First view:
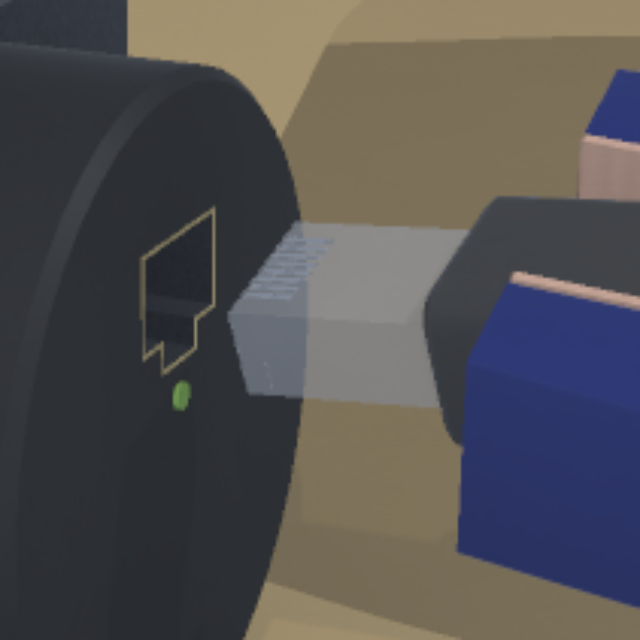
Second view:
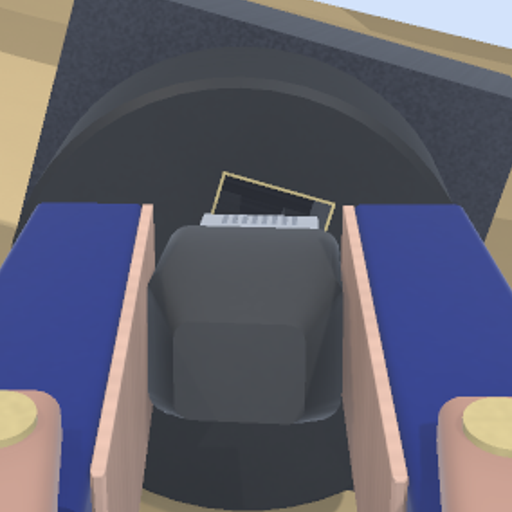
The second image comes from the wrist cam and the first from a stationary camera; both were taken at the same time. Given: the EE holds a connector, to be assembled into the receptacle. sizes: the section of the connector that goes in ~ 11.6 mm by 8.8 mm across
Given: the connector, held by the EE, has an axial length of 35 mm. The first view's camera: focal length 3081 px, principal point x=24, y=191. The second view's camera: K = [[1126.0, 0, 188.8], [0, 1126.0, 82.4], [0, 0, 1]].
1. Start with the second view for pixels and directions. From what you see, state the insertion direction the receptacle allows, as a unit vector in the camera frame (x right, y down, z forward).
[0.08, -0.24, 0.97]

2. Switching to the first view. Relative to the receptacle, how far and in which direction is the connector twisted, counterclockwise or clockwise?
It's twisted 16° counterclockwise.

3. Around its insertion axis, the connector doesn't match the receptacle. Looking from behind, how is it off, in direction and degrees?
Counter-clockwise by 16°

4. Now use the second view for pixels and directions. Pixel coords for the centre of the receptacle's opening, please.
x=269, y=219

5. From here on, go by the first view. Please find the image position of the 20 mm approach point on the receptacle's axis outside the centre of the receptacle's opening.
x=450, y=322

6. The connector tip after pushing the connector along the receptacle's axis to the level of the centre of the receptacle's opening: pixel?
x=174, y=292

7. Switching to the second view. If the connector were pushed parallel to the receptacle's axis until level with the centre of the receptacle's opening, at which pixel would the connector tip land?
x=261, y=221

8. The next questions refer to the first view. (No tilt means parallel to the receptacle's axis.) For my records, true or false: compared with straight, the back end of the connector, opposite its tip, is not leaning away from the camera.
True

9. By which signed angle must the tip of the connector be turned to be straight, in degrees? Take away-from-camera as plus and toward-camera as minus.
-5°

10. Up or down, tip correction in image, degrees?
Up 4°

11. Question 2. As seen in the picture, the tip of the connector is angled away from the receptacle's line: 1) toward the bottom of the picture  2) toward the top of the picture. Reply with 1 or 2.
1

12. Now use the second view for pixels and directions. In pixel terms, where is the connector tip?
x=260, y=246

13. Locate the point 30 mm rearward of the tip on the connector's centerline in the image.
x=243, y=349

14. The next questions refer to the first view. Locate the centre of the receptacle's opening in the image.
x=179, y=282

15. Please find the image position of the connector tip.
x=269, y=306

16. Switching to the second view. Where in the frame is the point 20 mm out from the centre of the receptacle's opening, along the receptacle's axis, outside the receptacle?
x=267, y=296
